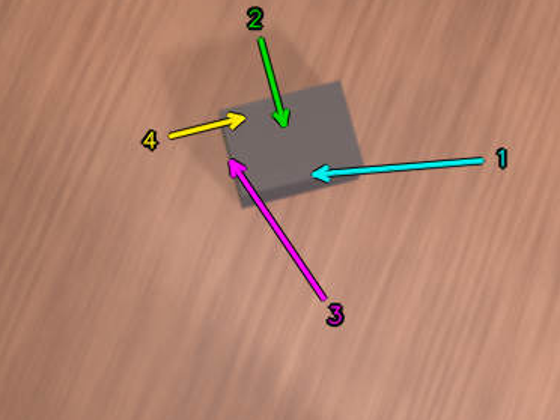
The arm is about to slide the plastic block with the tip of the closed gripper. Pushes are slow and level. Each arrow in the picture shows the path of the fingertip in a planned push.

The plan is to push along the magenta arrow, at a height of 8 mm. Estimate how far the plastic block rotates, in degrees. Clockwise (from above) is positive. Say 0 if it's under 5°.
49
